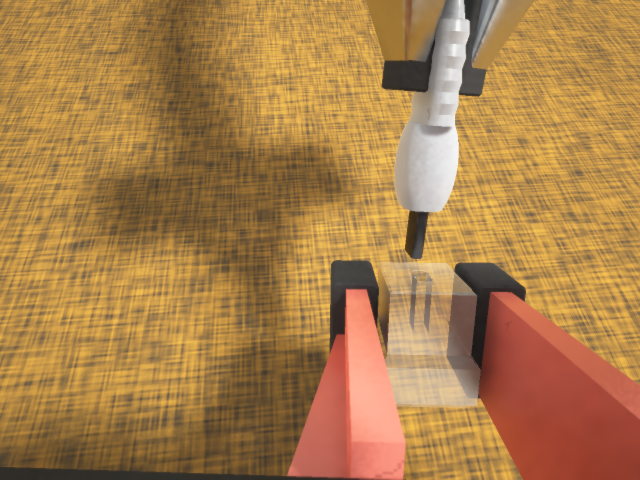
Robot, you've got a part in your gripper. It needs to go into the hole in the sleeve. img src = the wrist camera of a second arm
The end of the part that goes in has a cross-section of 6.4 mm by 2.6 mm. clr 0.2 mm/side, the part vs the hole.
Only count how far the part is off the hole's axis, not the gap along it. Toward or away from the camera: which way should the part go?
Toward the camera
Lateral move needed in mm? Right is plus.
2.2 mm
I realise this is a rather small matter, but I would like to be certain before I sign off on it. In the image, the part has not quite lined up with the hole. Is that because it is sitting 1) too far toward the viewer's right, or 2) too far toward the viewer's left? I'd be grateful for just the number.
2
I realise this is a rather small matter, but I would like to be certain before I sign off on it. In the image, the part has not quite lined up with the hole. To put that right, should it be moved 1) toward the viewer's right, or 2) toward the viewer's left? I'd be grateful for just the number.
1
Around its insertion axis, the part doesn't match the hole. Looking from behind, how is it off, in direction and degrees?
Counter-clockwise by 8°
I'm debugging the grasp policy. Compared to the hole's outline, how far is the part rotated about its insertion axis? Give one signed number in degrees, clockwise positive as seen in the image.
-8°
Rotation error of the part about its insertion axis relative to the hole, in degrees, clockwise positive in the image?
-8
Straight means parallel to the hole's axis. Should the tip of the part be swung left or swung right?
It should be swung right.
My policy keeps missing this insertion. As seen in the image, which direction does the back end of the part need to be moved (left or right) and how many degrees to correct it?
Left, 4 degrees
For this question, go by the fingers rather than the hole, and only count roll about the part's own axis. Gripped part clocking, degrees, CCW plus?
-21°
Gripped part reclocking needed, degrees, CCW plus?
+21°
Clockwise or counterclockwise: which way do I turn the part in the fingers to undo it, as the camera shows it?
counterclockwise
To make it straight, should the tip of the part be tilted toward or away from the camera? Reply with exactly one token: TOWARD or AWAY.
TOWARD
